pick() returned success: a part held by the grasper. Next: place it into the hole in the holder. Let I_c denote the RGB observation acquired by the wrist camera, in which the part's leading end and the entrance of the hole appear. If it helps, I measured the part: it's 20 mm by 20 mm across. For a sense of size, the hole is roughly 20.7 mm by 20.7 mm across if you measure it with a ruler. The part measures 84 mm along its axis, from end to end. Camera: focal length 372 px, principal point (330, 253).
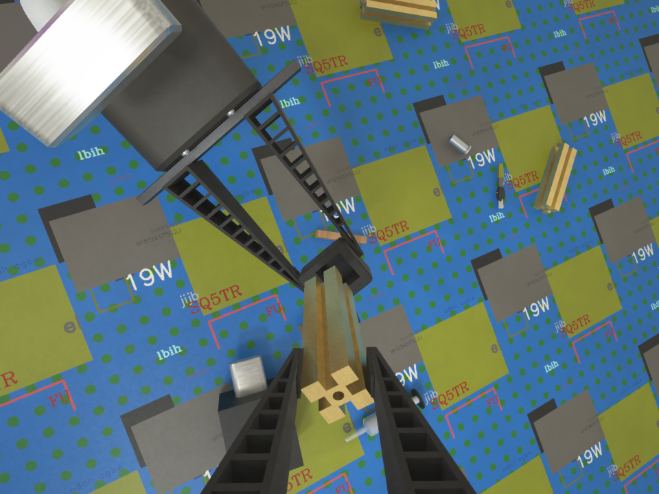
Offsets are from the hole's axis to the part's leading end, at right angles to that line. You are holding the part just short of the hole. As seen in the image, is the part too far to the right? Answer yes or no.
No
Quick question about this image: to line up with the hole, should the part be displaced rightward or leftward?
It should be displaced rightward.
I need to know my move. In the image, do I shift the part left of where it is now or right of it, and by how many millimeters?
Right of it, 4.8 mm
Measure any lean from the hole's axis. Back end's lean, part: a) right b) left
a
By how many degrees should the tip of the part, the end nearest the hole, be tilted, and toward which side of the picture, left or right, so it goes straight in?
5.5° to the right
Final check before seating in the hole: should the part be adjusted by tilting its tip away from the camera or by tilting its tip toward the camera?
It should be adjusted by tilting its tip 9.8° away from the camera.
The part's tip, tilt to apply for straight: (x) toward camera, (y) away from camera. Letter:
y
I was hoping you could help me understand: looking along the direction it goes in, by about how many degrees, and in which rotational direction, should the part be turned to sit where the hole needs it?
9.6° counterclockwise
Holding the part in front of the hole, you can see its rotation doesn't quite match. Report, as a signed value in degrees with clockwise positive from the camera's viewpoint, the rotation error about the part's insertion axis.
+9.6 degrees
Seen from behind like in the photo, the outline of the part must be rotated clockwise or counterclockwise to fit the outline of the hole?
counterclockwise
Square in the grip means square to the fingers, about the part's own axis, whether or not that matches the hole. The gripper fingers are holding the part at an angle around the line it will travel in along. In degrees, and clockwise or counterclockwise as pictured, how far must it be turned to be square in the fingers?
29.6 degrees, clockwise
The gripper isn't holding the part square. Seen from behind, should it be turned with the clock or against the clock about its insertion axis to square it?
It should be turned with the clock.
